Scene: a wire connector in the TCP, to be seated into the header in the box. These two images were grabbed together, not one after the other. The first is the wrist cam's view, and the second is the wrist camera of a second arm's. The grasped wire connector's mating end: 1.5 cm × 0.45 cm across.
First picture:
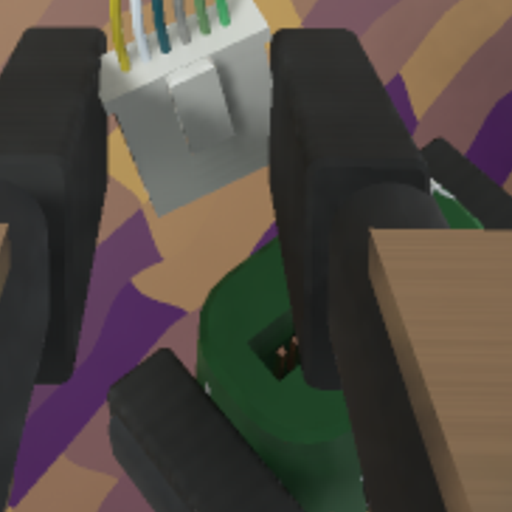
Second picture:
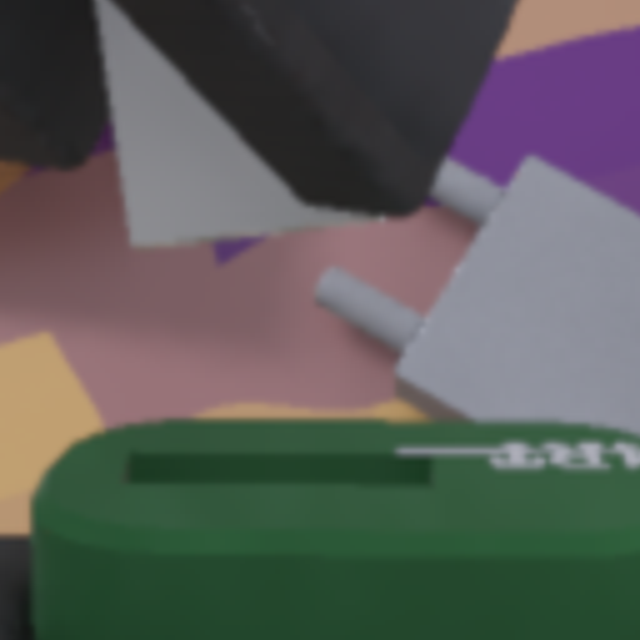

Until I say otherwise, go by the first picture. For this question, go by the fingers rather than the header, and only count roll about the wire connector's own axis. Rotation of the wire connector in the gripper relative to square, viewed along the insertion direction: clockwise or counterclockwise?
Counterclockwise
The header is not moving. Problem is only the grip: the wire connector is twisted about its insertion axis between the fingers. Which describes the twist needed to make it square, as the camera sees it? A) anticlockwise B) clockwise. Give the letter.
B
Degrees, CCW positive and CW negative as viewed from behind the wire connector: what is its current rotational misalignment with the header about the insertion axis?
-15°
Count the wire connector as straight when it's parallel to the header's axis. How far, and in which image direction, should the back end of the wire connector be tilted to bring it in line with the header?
11° to the right
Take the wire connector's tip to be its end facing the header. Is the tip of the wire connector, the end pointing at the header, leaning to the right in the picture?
Yes
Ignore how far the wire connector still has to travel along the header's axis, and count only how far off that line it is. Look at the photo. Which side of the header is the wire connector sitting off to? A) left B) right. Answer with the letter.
A
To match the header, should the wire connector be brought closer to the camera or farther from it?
Closer
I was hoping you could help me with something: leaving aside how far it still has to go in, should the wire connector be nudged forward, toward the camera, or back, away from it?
forward
